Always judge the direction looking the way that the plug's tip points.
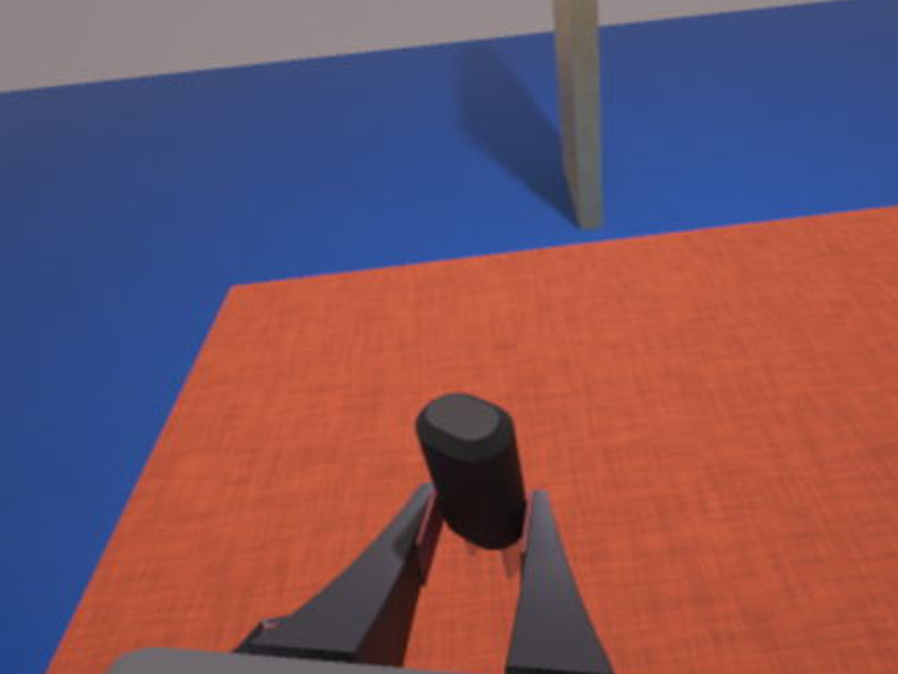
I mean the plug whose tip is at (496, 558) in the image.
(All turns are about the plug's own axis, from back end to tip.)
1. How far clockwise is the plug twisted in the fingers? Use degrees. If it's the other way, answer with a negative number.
28
